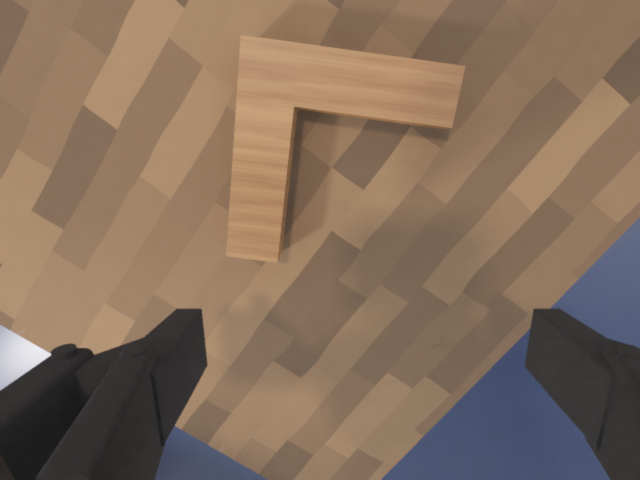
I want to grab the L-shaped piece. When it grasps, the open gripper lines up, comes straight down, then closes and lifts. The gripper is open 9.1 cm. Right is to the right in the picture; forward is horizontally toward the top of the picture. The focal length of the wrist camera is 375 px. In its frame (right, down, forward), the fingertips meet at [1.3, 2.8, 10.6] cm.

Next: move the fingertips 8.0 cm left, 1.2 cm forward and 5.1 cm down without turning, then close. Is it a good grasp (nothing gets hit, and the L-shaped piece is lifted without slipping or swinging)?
No.

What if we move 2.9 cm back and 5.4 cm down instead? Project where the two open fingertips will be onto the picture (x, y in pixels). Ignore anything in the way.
[248, 332] and [455, 332]

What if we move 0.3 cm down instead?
[207, 332] and [524, 332]

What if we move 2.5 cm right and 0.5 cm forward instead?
[293, 322] and [625, 322]

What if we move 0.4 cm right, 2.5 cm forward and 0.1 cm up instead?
[211, 254] and [563, 253]
